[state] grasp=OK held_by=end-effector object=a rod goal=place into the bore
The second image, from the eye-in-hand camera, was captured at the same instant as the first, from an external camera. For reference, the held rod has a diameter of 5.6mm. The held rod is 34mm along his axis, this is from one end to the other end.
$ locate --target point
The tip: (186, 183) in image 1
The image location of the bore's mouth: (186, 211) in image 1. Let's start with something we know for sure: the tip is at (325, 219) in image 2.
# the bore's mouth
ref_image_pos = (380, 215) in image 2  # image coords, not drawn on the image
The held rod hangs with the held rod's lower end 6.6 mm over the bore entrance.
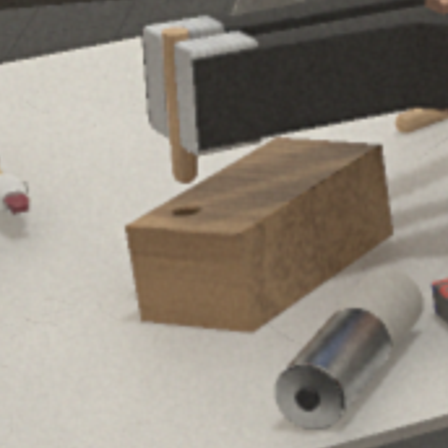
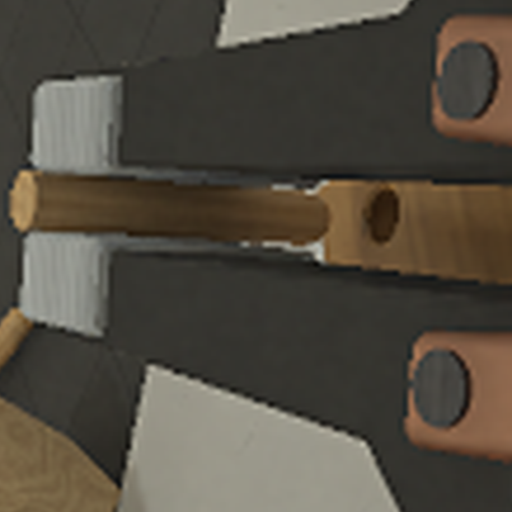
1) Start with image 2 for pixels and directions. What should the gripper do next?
Swing the rod's tail end 4 deg up in the image and 4 deg away from the camera, pivoting on its tip. Move the rod 1.3 mm up in the image and 0.5 mm away from the camera. Then guide it straight in.
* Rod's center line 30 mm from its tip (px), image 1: (176, 49)
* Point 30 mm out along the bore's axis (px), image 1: (164, 78)
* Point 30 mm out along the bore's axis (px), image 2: (117, 176)
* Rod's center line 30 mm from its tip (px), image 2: (61, 202)
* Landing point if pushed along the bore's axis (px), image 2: (380, 227)
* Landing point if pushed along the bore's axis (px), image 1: (190, 211)
